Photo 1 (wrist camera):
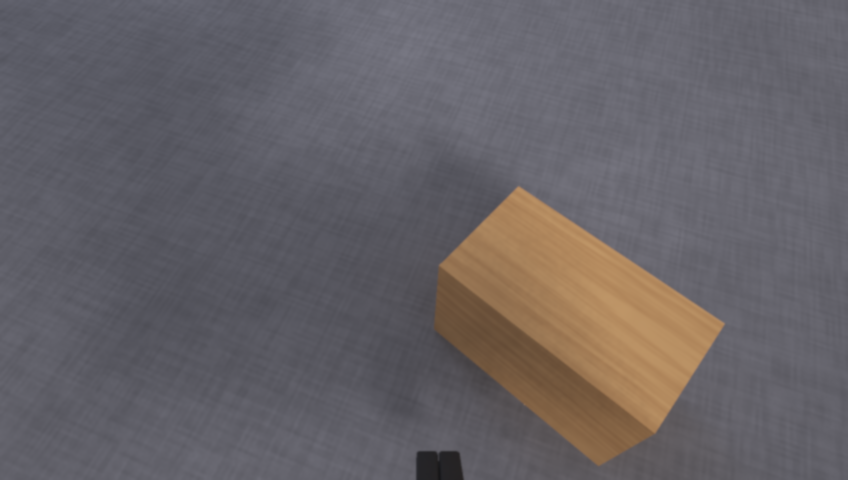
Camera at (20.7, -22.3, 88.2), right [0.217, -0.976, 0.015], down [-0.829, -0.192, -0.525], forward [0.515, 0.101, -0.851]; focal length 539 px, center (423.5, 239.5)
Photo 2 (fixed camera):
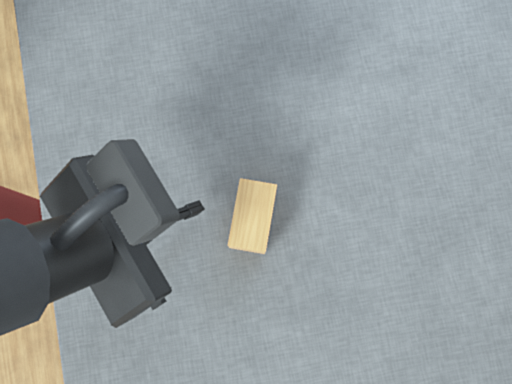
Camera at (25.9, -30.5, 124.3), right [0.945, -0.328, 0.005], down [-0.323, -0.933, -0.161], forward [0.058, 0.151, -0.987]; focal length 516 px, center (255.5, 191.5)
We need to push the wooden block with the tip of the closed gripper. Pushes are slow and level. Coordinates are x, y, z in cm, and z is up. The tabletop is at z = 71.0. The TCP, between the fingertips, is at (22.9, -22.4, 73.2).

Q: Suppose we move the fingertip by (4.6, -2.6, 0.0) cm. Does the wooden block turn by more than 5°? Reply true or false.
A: false

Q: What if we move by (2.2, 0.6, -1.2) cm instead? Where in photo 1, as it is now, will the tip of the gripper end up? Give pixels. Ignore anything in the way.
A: (431, 398)

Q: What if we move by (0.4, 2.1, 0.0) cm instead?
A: (362, 440)
